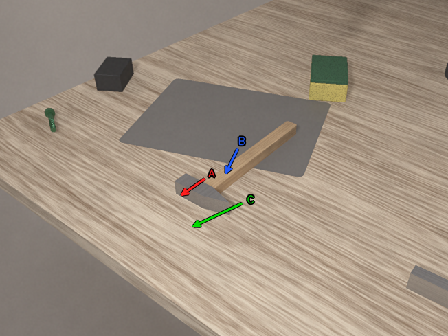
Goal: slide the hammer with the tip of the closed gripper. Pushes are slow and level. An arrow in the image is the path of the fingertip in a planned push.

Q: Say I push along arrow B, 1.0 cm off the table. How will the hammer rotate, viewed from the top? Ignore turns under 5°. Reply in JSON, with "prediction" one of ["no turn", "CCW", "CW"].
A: {"prediction": "CW"}

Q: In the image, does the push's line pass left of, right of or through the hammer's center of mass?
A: Right of it

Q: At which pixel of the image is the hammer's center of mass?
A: (207, 188)

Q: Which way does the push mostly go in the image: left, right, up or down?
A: down
